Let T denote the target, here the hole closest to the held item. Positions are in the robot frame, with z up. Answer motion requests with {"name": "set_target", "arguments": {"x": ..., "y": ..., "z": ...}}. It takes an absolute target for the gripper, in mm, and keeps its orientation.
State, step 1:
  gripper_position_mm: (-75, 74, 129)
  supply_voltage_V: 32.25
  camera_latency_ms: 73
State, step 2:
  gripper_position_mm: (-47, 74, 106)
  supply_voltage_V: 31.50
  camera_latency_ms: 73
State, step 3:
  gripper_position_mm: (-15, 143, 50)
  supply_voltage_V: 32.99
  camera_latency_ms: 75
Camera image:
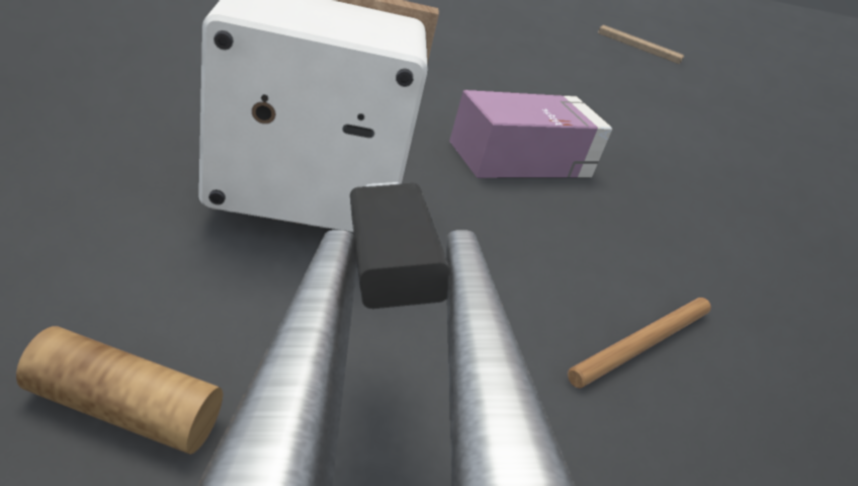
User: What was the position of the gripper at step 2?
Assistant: (-47, 74, 106)
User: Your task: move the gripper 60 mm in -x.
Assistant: {"name": "set_target", "arguments": {"x": -75, "y": 143, "z": 50}}
